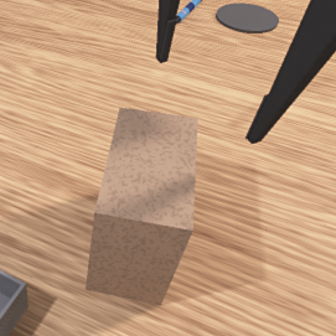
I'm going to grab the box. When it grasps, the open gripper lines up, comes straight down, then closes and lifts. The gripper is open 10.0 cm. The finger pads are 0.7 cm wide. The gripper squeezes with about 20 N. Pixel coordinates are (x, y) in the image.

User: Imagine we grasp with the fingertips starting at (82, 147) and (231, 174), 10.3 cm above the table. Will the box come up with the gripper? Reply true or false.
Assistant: false
